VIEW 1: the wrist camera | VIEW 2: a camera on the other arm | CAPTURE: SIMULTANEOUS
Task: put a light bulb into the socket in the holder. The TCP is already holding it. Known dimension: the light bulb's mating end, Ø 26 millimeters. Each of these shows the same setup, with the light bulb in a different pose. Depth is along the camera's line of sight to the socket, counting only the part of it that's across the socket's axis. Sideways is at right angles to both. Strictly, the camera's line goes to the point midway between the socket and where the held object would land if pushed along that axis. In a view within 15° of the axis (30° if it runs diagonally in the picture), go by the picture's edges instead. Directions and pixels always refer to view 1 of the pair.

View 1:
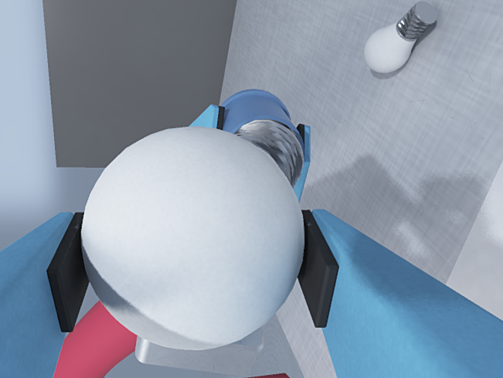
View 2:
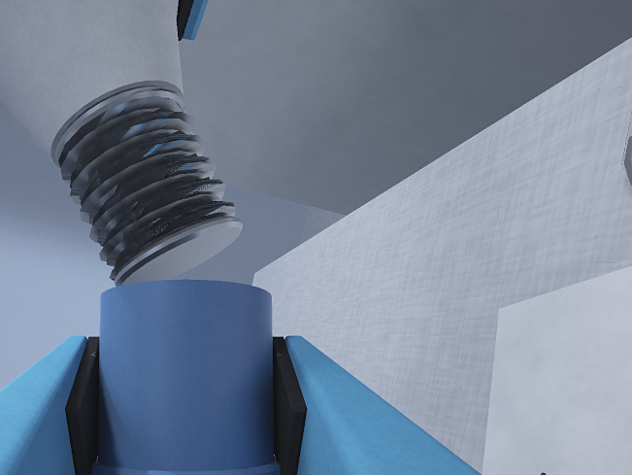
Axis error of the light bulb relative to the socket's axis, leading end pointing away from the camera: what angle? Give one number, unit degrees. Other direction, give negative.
14

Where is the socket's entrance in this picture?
(262, 156)

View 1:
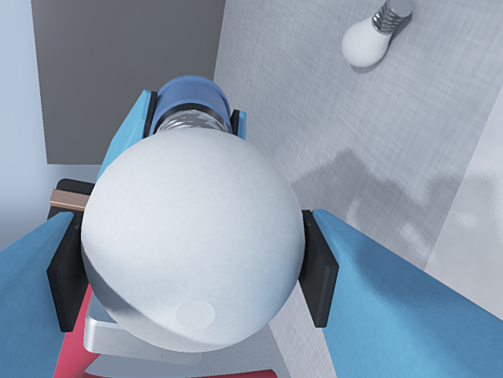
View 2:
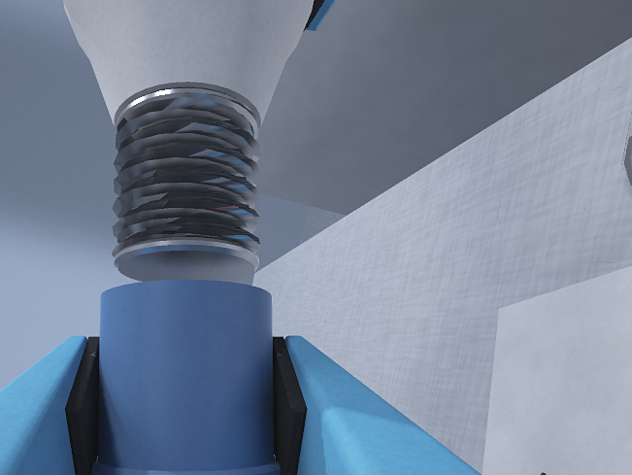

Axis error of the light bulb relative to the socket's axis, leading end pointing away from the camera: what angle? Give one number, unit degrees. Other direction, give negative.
0

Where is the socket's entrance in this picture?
(191, 141)

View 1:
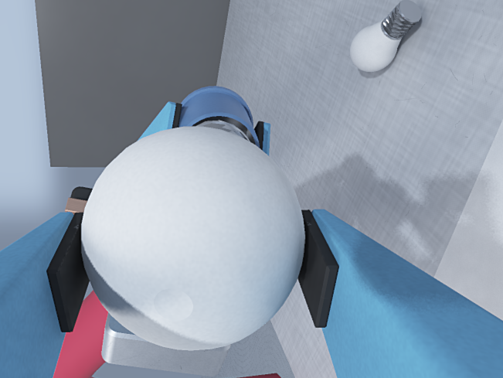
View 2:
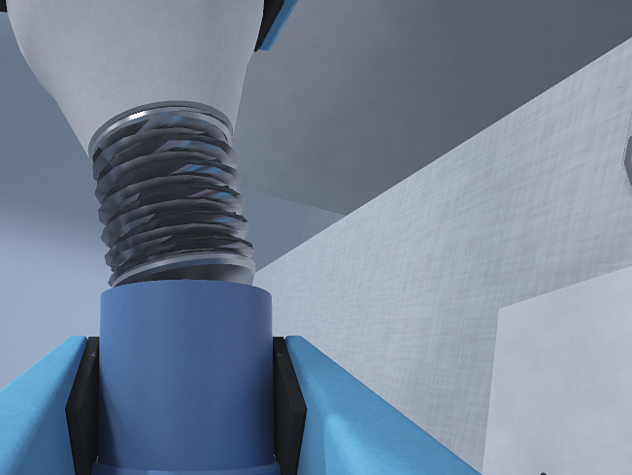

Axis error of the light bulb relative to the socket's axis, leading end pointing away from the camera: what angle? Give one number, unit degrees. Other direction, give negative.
5

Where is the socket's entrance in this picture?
(217, 154)

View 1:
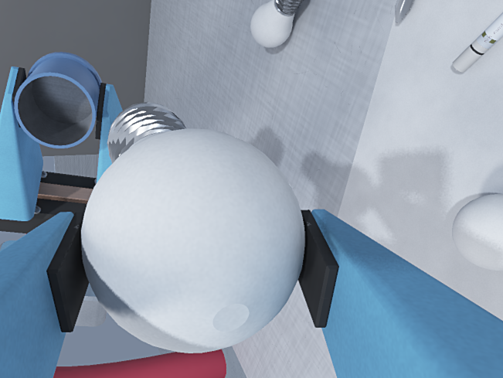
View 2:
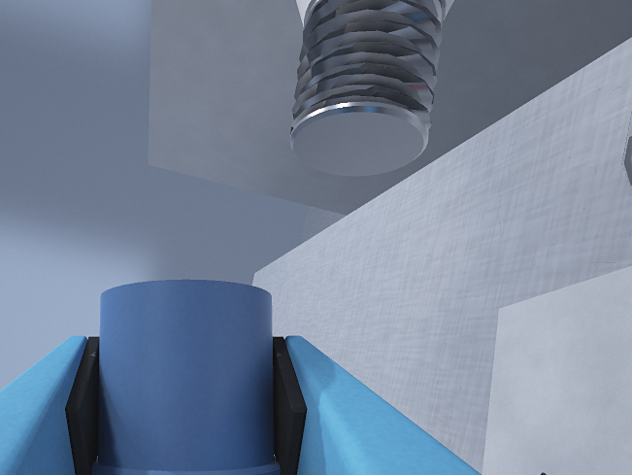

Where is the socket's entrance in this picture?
(55, 112)
